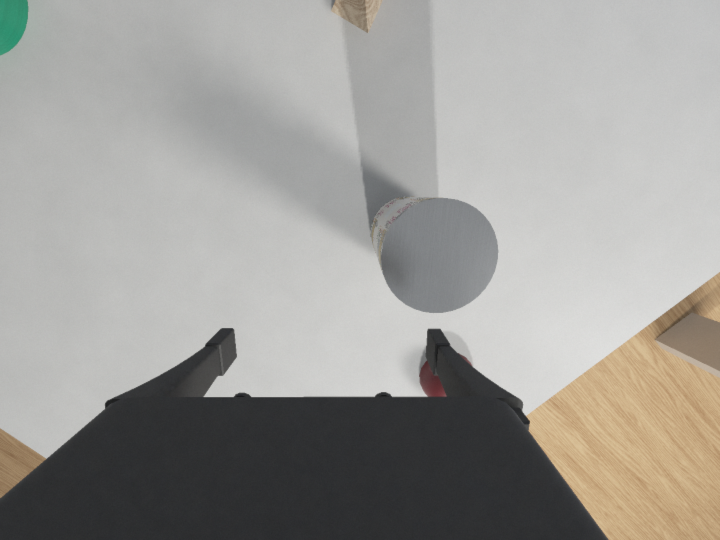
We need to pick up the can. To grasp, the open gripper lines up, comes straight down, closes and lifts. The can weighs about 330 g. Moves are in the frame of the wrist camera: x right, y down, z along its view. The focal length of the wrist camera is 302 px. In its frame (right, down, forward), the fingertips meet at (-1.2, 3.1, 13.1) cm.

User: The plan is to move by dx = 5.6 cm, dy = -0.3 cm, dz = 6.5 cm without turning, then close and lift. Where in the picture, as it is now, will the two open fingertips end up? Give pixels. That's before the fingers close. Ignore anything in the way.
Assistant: (364, 313) and (490, 313)

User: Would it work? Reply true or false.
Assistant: false

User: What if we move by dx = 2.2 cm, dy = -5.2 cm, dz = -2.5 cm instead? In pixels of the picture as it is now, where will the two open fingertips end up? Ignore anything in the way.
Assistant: (268, 209) and (503, 210)

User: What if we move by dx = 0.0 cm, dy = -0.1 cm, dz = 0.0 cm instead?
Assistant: (236, 339) and (426, 339)
